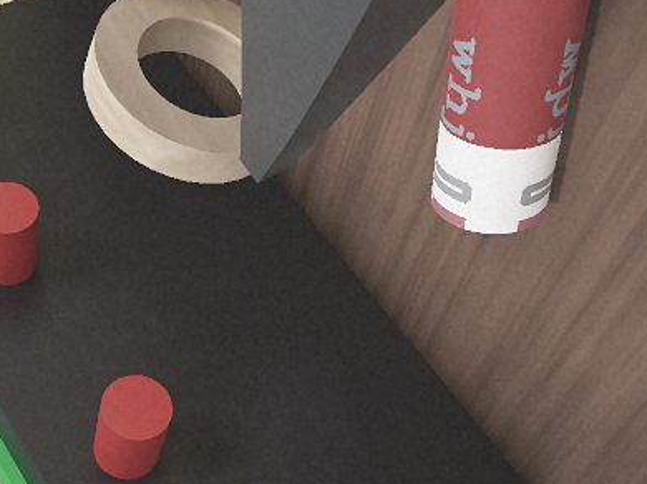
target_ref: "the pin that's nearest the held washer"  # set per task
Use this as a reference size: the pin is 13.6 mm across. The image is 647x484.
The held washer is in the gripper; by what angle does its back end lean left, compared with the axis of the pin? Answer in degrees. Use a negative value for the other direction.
-10
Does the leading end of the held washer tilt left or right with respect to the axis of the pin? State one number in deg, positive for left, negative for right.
+10
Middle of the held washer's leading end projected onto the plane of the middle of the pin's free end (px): (118, 415)
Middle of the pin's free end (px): (136, 407)
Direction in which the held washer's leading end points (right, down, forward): [-0.31, 0.48, 0.82]
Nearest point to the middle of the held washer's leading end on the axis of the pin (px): (215, 90)
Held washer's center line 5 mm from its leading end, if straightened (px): (192, 66)
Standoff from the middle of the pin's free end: 83.1 mm
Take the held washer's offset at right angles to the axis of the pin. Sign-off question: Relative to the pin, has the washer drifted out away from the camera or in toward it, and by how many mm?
In toward the camera, 2.6 mm
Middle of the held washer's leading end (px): (185, 99)
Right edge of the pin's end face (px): (171, 414)
